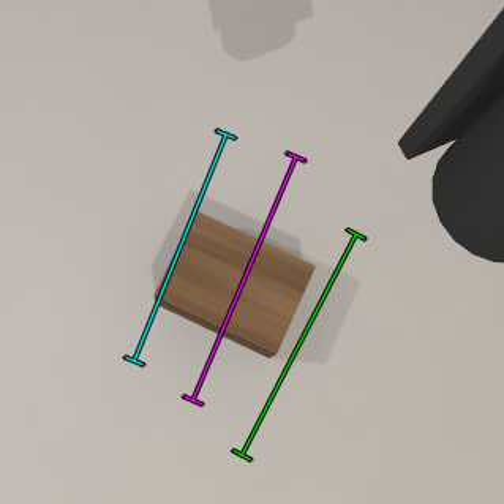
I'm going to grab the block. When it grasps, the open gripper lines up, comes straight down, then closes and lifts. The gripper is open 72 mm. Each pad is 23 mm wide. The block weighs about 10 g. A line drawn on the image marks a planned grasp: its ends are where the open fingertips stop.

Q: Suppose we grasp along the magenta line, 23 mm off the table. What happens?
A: The fingers miss it, and close on air.
